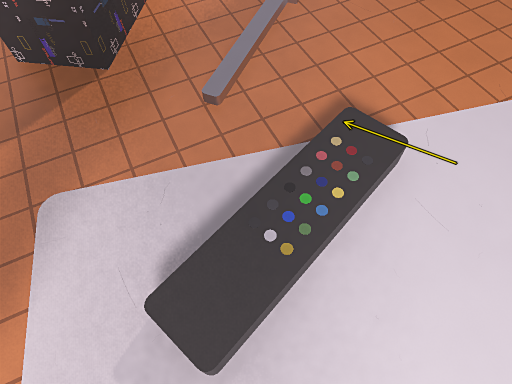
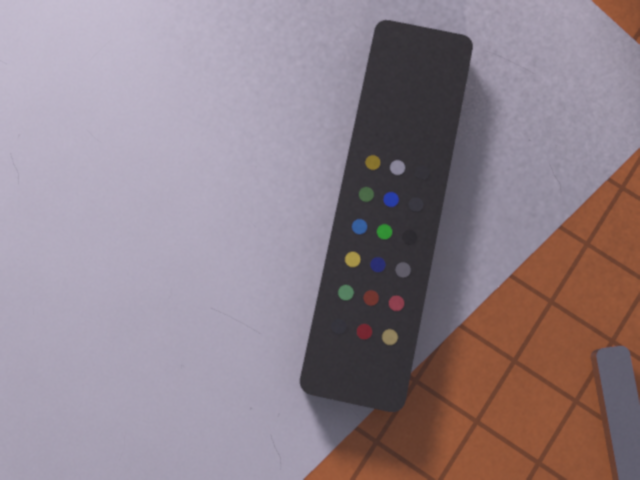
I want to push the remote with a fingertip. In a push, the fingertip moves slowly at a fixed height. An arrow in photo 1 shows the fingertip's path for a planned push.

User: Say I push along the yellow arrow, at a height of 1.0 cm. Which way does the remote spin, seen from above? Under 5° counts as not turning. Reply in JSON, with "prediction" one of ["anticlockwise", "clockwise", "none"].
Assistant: {"prediction": "anticlockwise"}
